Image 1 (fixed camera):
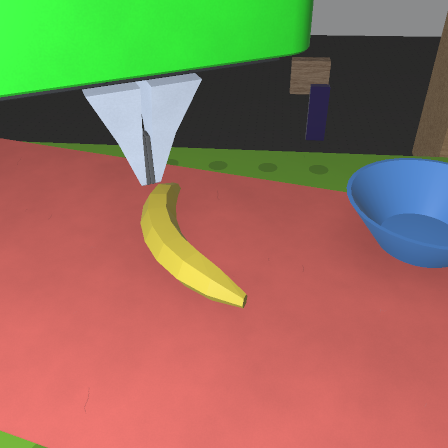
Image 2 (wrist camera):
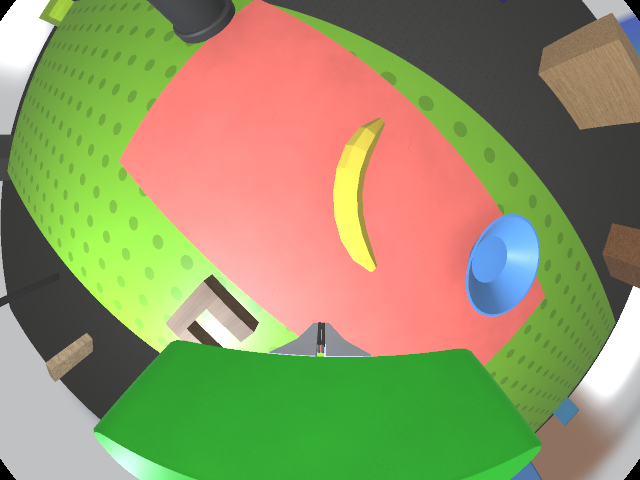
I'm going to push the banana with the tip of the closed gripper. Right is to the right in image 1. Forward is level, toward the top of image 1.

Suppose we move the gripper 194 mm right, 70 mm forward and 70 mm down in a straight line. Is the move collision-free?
Yes
